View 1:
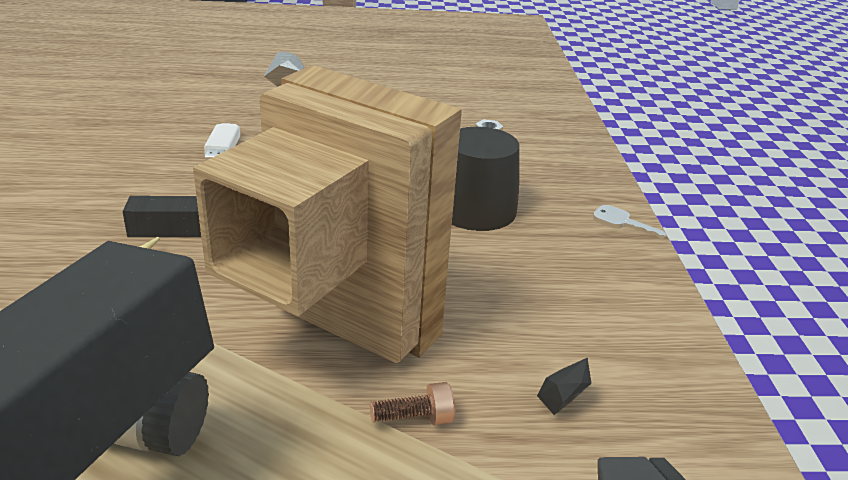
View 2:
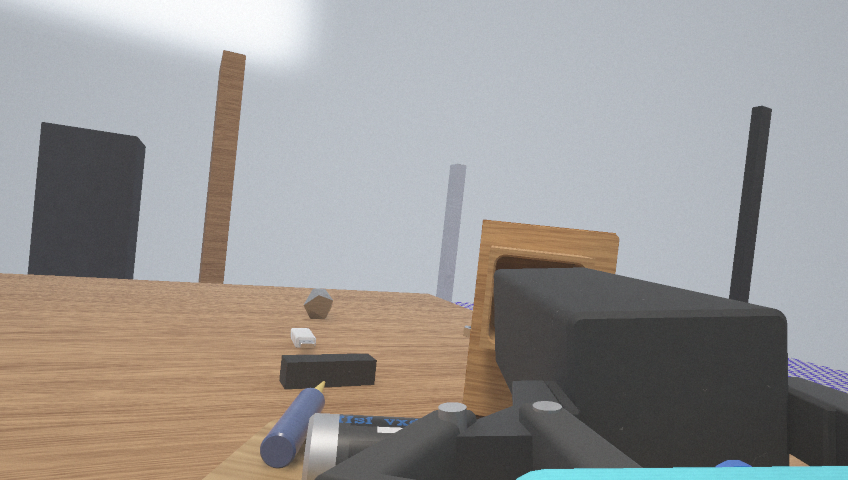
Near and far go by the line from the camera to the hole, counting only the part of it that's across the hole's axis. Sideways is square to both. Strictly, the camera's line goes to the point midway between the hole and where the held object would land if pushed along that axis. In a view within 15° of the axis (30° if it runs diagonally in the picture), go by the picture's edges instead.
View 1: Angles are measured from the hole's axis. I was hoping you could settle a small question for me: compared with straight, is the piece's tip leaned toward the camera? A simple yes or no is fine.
No
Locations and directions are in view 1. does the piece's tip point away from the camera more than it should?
yes
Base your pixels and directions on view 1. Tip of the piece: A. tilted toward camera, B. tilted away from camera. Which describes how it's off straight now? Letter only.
B
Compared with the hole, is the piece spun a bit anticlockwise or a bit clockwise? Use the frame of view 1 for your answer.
anticlockwise
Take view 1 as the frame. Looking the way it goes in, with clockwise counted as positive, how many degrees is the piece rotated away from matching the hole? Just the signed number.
-7.5
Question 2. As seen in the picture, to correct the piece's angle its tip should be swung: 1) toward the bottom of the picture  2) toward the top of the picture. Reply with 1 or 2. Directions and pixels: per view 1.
1
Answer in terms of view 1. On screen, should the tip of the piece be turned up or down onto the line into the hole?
down
